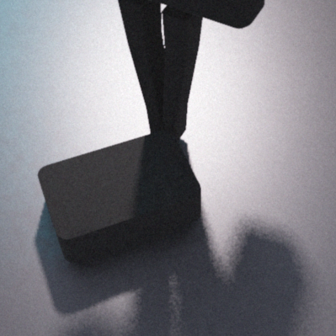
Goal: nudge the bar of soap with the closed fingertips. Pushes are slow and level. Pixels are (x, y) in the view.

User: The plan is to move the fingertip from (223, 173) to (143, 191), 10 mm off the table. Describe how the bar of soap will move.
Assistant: It slides along with almost no turn.
